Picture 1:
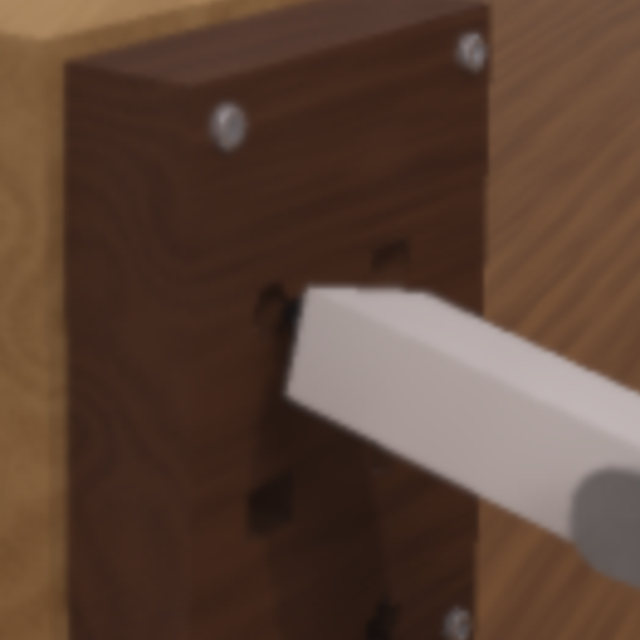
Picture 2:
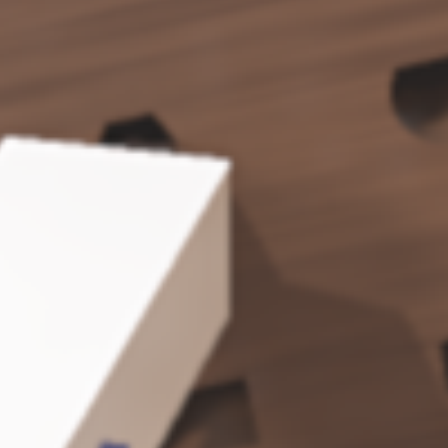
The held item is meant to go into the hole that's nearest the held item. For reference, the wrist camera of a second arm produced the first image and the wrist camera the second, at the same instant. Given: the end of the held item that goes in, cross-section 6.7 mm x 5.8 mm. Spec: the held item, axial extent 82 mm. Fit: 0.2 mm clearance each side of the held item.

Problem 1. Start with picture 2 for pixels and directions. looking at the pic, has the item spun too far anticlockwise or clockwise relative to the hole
clockwise
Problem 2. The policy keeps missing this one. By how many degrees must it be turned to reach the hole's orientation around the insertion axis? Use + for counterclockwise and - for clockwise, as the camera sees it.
12.2°
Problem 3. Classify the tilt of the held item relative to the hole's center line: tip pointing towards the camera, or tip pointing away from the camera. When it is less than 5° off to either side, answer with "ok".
ok
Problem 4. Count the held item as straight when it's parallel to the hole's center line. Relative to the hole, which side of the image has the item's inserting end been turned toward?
Right
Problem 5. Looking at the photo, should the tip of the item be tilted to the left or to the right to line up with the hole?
To the left.
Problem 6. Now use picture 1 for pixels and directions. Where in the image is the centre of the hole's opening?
[271, 312]
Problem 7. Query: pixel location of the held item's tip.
[289, 310]
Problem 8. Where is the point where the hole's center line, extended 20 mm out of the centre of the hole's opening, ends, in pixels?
[422, 353]
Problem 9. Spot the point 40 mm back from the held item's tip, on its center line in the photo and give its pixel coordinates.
[533, 430]
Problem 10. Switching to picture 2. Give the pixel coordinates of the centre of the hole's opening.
[138, 157]
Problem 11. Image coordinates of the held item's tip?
[162, 158]
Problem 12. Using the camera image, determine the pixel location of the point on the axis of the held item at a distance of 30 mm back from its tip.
[42, 352]
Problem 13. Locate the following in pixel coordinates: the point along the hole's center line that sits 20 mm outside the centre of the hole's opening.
[146, 262]
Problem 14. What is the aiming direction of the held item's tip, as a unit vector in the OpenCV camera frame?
[0.25, -0.61, 0.75]
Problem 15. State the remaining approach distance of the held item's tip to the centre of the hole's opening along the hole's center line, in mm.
1.2 mm
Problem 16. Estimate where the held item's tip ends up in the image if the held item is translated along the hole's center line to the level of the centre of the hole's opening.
[161, 152]
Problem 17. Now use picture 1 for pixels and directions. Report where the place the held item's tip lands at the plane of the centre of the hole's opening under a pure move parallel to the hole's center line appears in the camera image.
[281, 308]
